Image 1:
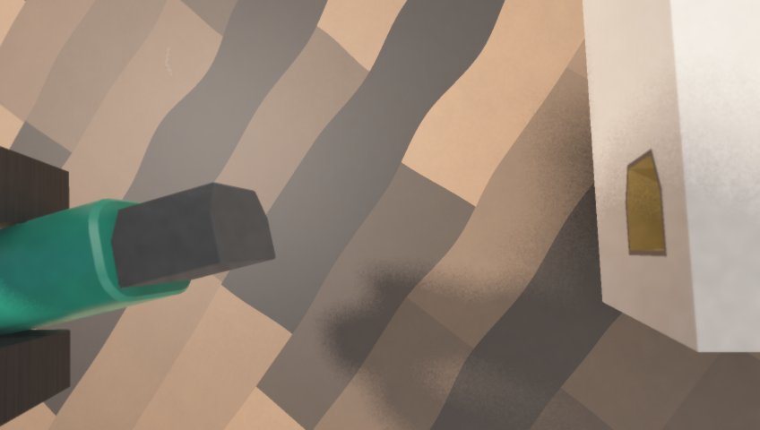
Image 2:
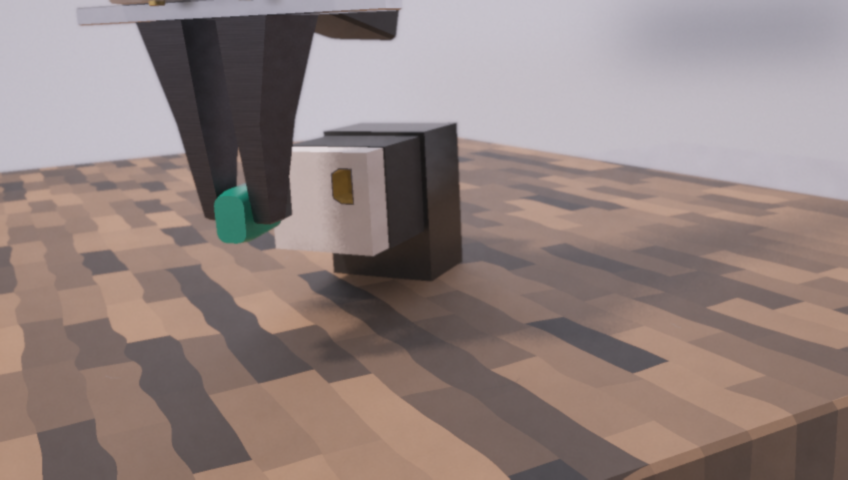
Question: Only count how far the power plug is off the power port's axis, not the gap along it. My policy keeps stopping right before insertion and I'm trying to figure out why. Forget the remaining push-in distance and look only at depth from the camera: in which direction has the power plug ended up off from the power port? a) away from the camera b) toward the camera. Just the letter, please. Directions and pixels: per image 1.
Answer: b
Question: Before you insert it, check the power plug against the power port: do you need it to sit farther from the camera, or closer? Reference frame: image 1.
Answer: Farther
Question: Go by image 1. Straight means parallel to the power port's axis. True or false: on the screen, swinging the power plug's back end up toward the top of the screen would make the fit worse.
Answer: False
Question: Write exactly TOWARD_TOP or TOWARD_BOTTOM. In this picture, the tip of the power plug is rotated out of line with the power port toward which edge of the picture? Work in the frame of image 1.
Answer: TOWARD_TOP
